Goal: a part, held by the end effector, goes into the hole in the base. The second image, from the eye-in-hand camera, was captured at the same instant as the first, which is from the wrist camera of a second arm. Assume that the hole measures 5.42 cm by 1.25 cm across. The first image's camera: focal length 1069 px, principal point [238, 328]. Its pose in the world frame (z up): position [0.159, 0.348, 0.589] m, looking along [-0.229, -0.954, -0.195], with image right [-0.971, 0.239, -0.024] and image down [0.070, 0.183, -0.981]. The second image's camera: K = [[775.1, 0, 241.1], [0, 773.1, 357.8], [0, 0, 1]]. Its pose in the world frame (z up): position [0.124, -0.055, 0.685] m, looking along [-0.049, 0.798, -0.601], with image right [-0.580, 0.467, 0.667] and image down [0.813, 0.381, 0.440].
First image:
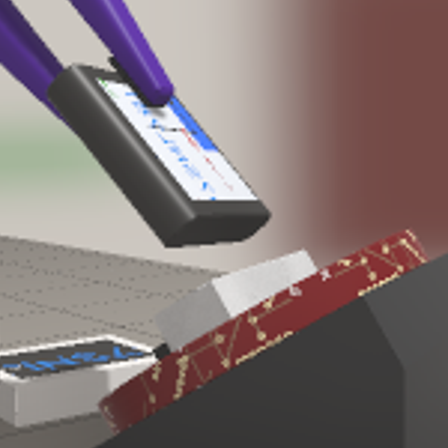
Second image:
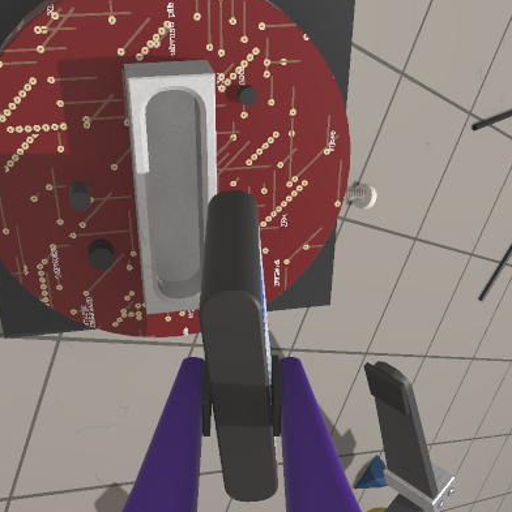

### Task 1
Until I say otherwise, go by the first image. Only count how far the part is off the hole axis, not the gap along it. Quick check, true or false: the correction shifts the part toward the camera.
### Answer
False

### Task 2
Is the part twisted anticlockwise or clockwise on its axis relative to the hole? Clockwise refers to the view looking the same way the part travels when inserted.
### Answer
Anticlockwise

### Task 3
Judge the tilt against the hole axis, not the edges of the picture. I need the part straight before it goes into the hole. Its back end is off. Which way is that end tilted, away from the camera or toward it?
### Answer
Away from the camera.

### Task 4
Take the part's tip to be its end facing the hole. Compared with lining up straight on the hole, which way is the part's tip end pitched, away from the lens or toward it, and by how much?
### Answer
Toward the lens, 6°

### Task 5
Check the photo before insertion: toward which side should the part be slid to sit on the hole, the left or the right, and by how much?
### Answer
The left, 4 mm

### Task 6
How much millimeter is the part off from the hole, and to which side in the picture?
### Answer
4 mm to the right

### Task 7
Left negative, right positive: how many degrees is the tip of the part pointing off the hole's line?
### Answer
9°

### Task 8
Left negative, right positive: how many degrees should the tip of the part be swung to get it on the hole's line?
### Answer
-9°

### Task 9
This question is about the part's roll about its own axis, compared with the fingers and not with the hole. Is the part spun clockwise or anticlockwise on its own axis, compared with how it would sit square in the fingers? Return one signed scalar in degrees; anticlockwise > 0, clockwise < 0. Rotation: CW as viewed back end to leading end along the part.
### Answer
5
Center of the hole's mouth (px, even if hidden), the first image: [234, 280]
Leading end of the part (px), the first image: [223, 230]
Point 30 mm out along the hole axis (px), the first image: [180, 183]
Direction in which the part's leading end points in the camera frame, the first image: [0.61, 0.78, -0.16]
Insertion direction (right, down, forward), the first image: [0.49, 0.87, -0.05]
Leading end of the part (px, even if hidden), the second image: [241, 290]
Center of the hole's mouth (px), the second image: [178, 205]
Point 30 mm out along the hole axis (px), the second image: [195, 265]
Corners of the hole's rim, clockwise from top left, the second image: [144, 93], [200, 90], [206, 298], [159, 302]
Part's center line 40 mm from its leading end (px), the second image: [241, 386]
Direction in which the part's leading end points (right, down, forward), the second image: [0.00, -0.57, 0.82]
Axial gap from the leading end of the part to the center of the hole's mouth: 10 mm
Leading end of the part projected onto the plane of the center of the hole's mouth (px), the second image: [234, 271]
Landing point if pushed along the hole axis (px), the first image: [242, 265]

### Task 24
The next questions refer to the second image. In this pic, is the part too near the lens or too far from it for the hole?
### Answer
Too far

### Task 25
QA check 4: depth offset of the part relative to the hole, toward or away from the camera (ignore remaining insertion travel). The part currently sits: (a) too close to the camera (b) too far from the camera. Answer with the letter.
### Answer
b
